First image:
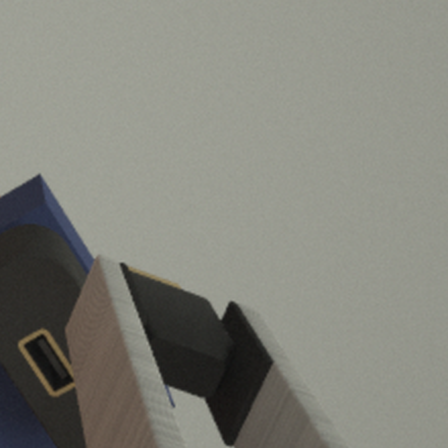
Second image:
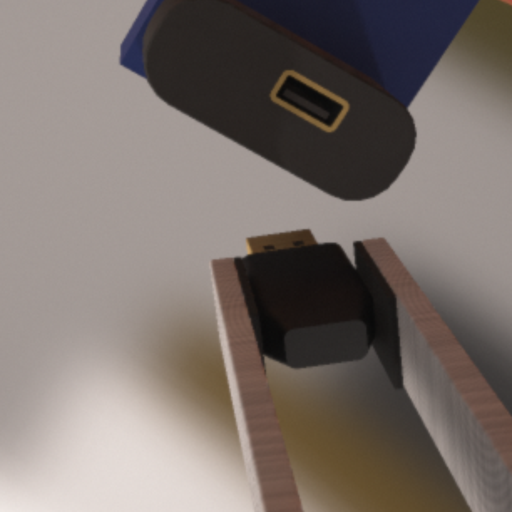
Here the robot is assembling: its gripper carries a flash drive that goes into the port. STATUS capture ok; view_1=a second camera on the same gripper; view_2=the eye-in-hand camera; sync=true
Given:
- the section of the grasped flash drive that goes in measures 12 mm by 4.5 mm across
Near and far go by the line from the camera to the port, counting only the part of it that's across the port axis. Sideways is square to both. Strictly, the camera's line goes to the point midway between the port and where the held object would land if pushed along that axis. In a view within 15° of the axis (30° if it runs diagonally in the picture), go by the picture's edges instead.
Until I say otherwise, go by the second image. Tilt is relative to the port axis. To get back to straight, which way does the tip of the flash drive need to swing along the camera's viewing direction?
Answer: Away from the camera
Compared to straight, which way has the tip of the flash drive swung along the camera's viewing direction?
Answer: Toward the camera
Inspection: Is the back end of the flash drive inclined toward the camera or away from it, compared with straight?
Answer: The back end is inclined 3° away from the camera.
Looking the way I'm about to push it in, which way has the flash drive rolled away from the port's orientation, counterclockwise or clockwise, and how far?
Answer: Counterclockwise, 38°.
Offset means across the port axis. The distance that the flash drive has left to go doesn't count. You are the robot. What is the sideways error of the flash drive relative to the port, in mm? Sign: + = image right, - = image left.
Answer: -17.9 mm
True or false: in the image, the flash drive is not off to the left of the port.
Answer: False
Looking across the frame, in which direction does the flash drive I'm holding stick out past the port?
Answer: To the left.
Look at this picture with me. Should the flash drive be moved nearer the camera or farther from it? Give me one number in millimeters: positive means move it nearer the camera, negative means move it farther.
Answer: +19.3 mm
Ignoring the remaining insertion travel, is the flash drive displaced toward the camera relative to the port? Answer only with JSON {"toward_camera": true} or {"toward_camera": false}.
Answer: {"toward_camera": false}
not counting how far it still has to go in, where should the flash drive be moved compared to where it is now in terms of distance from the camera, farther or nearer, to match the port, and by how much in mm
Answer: nearer, 19.3 mm
